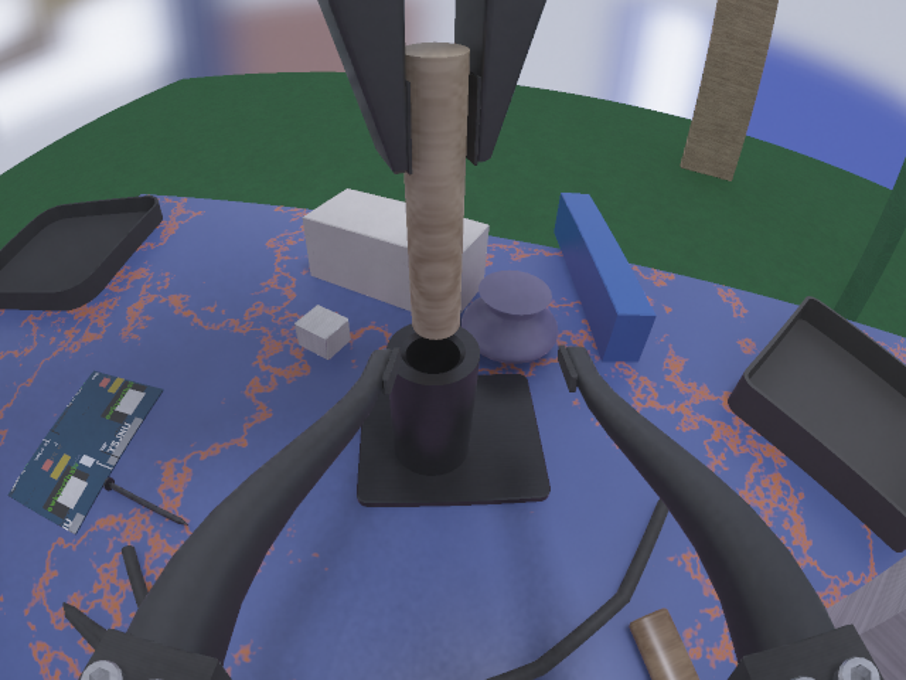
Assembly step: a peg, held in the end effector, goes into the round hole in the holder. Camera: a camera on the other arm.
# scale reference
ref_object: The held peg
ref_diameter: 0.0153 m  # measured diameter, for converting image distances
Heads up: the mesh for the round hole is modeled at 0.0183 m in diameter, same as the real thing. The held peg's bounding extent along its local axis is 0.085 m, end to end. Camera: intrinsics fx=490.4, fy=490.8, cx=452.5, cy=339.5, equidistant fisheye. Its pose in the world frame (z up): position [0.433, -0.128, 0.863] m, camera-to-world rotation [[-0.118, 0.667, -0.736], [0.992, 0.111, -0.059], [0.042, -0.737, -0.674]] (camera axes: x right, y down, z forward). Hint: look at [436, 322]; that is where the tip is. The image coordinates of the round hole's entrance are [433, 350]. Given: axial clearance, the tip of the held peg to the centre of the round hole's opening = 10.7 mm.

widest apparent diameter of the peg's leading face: 48 px
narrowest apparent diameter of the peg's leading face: 34 px
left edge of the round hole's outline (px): [405, 349]
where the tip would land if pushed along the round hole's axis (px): [435, 346]
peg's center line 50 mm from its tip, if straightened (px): [440, 175]

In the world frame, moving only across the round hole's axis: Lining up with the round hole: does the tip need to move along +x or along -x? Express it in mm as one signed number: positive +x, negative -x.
2.1

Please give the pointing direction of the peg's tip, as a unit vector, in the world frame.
[-0.09, 0.02, -1.00]

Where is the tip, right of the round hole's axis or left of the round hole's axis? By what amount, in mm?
right, 0.7 mm

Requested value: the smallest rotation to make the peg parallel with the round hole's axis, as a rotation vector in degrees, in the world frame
[-1, -5, 0]

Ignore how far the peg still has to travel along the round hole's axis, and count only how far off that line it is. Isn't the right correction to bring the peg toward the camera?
Yes

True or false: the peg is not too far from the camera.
False

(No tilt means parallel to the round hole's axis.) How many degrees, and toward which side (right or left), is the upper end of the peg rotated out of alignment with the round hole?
2° to the left

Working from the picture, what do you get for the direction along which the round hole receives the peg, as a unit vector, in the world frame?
[0.00, 0.00, -1.00]

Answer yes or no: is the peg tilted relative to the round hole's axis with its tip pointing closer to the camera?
no
